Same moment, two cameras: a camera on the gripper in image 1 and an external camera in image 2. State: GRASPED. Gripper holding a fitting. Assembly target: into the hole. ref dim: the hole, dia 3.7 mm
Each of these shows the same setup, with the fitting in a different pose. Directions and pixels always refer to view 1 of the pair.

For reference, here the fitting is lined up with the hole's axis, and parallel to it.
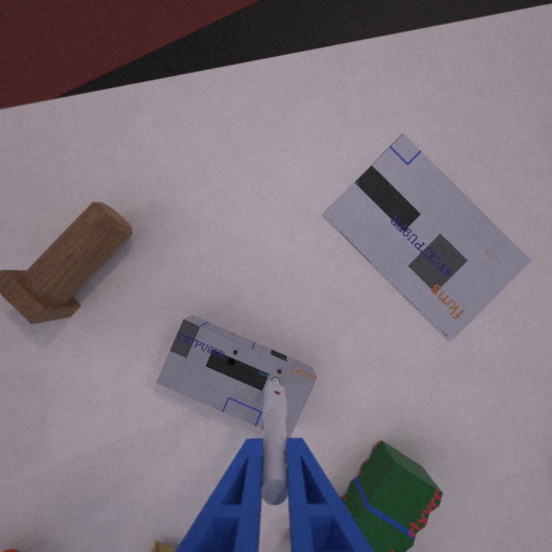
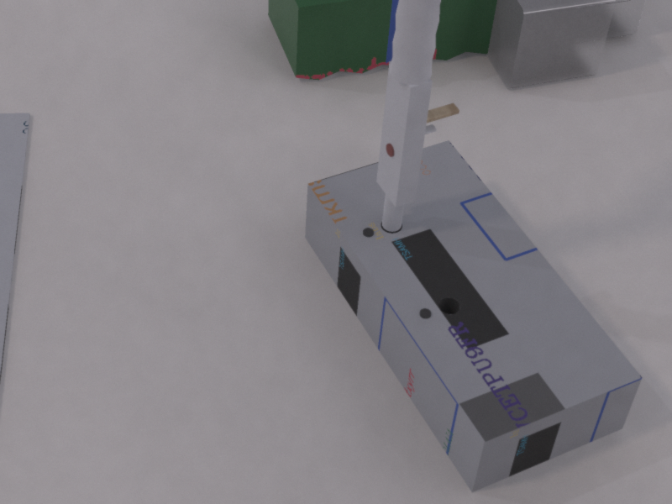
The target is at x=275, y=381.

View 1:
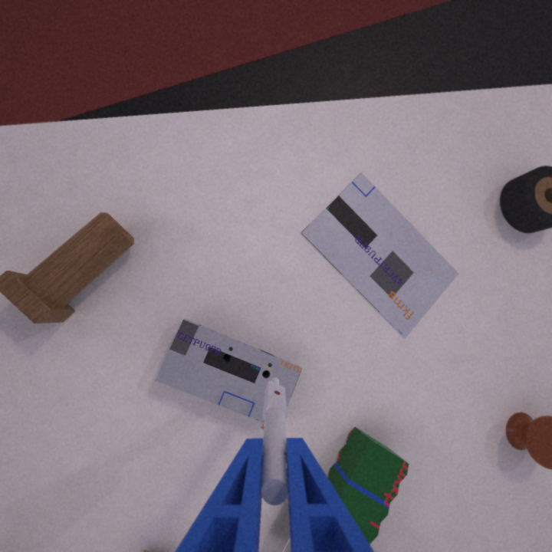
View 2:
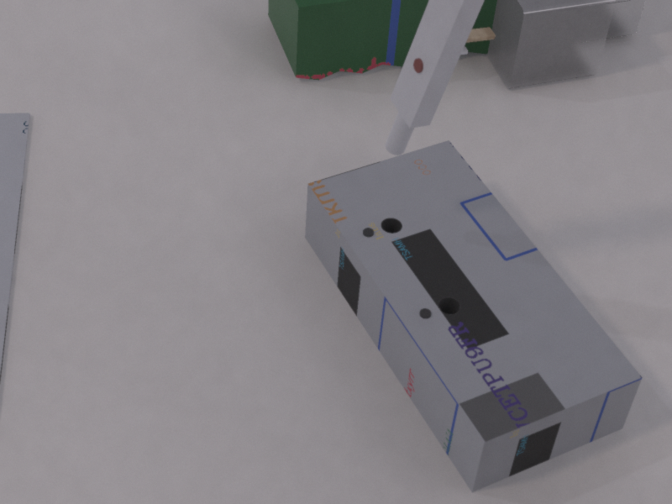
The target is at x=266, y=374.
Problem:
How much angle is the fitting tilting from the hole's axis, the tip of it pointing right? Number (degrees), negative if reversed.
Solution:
10
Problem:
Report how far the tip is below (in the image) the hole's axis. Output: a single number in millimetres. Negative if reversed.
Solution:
-0.1
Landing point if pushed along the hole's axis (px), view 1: x=268, y=374

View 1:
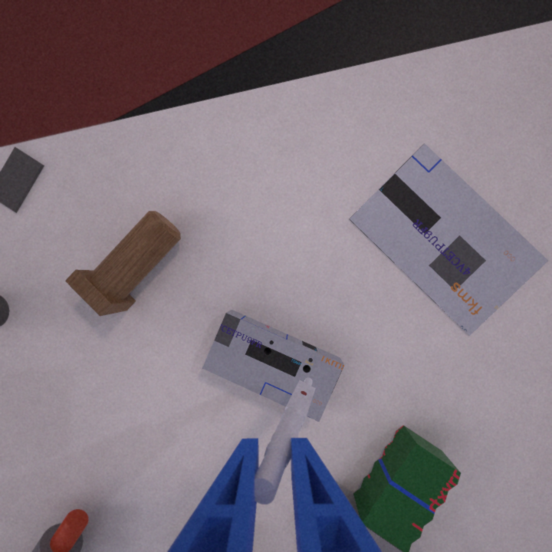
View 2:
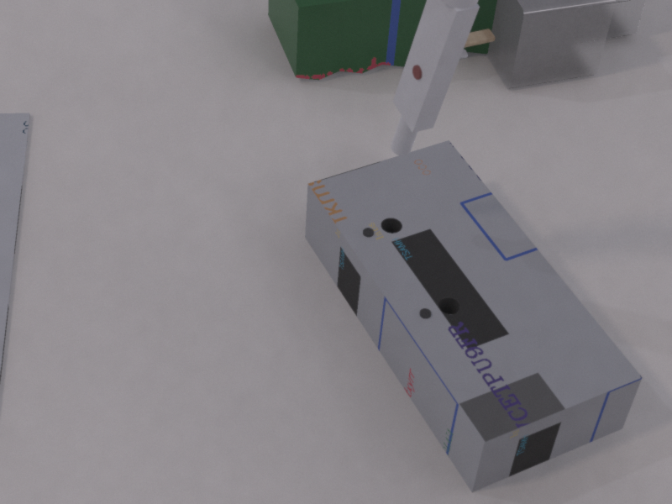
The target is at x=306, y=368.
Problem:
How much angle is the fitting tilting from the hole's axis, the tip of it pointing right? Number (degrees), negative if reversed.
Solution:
10
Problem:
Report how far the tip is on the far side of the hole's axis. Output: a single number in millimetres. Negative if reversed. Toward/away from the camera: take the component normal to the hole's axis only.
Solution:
0.0
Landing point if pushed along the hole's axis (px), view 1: x=306, y=368

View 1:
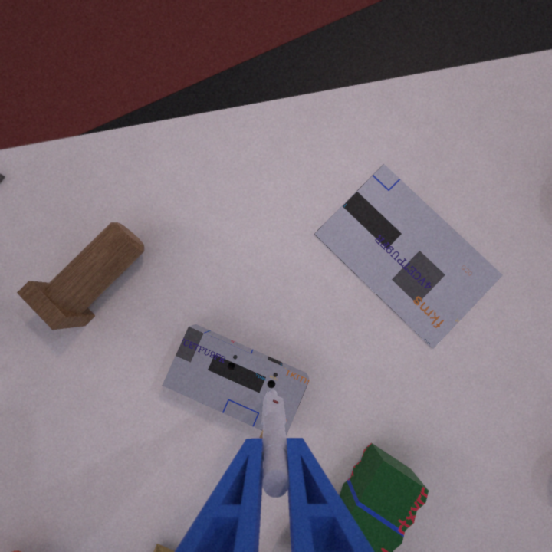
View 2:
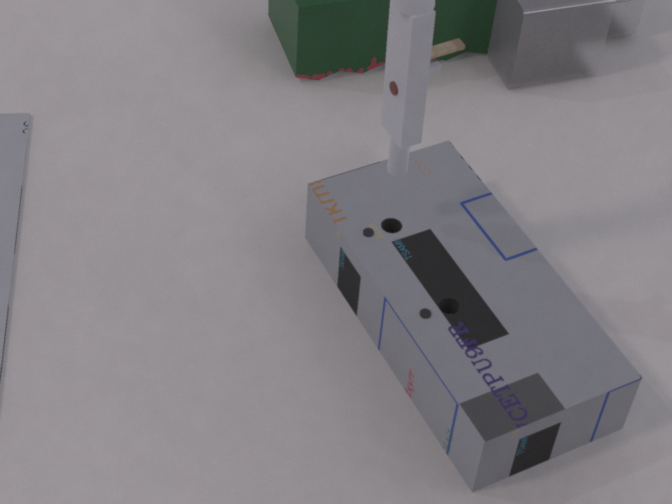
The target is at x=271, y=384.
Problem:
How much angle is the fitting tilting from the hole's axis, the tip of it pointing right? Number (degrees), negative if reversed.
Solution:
-1
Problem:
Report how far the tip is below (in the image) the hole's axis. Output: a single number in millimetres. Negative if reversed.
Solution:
1.0
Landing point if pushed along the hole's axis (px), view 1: x=273, y=386

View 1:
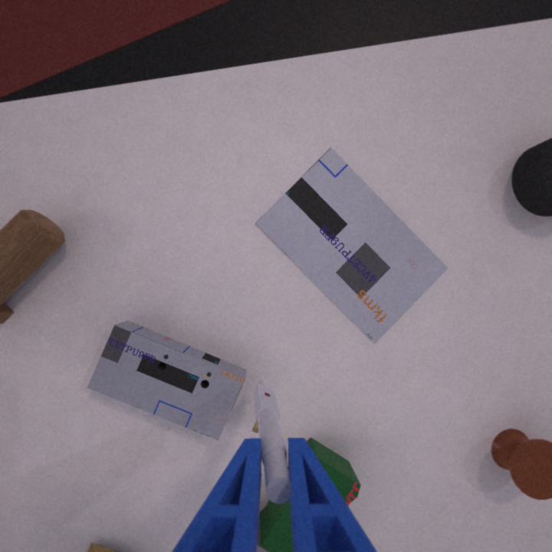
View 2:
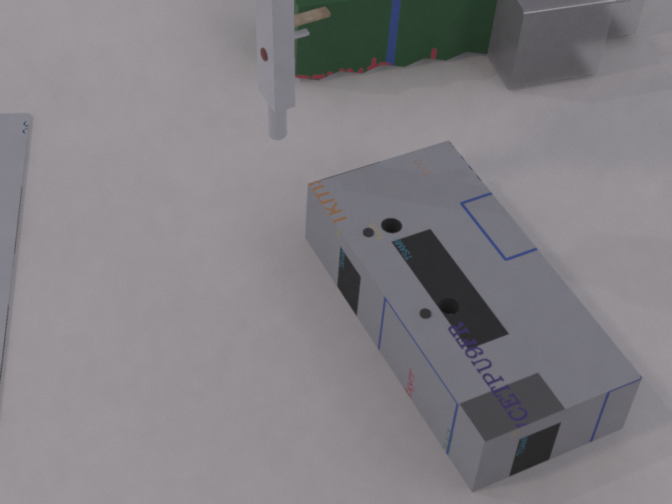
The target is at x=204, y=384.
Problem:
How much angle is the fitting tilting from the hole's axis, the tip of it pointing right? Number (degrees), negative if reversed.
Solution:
-2
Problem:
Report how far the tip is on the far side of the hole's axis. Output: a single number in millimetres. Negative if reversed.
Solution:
-7.7
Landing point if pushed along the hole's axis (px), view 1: x=262, y=378
